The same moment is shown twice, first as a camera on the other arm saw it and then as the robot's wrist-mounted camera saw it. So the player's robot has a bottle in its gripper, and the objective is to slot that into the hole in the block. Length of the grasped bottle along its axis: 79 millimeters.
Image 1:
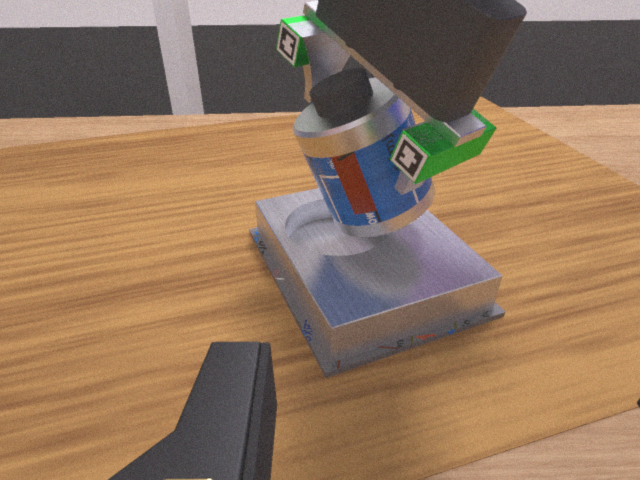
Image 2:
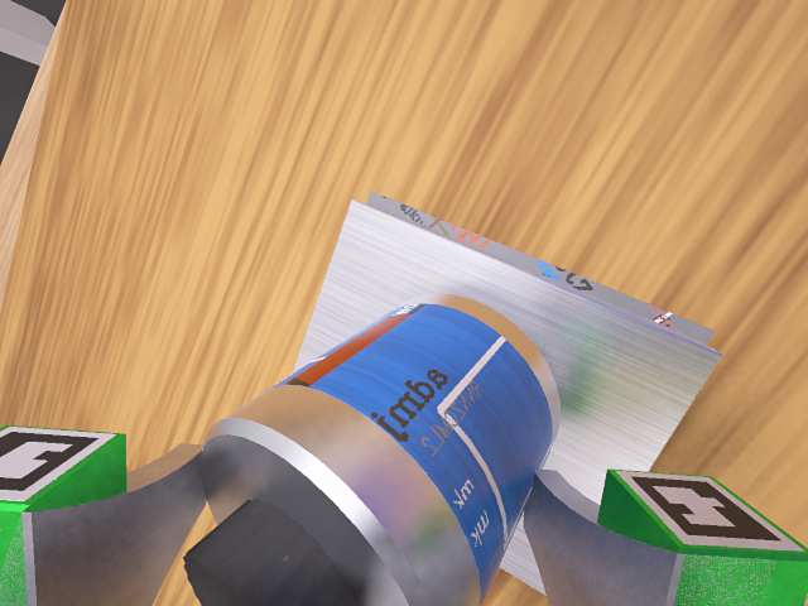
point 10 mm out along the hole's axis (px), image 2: (394, 415)
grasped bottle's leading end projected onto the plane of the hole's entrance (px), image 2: (468, 369)

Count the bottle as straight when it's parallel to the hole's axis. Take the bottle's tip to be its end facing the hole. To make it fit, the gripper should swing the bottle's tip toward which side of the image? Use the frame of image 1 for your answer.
Left
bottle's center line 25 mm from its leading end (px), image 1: (371, 170)
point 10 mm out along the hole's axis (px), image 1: (336, 210)
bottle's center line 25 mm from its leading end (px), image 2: (416, 433)
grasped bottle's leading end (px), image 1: (384, 206)

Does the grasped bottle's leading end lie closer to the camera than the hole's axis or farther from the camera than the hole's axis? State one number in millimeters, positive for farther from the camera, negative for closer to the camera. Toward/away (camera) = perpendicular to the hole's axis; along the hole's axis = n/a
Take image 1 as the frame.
-2.6

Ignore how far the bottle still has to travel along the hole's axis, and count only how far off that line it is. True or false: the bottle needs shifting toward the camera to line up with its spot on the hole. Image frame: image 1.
False
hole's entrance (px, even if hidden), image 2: (403, 405)
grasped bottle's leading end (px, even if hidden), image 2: (459, 384)
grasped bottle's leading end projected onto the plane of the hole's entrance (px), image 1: (382, 229)
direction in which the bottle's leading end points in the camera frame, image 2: [0.55, -0.36, 0.75]

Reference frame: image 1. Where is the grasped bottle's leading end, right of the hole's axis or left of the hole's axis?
right

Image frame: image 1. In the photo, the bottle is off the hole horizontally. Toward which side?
The right side
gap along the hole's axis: 16.5 mm
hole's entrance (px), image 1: (336, 224)
